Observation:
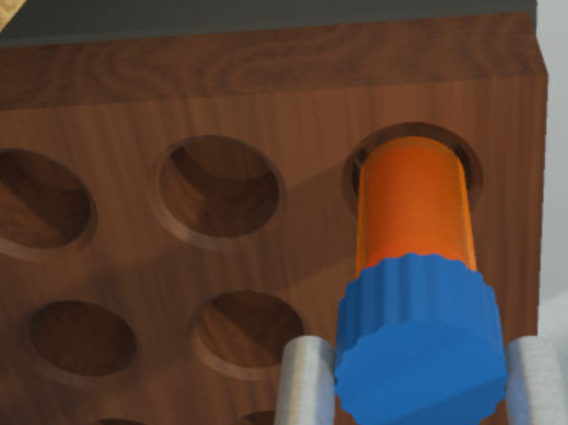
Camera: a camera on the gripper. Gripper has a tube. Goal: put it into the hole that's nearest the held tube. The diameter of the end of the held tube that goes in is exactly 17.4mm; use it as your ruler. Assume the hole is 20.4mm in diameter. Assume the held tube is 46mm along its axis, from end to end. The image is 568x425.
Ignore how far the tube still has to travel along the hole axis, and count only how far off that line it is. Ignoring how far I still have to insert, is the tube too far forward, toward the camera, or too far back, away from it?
It's too far forward.
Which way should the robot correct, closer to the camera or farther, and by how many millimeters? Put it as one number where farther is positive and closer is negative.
+1.2 mm
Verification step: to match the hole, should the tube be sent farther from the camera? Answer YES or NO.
YES
